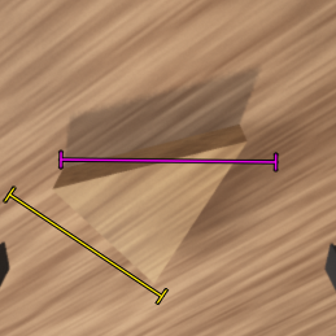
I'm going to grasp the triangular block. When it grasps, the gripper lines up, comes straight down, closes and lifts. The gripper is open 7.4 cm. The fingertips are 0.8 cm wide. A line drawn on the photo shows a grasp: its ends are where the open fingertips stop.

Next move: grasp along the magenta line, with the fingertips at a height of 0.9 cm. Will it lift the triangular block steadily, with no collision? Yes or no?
Yes
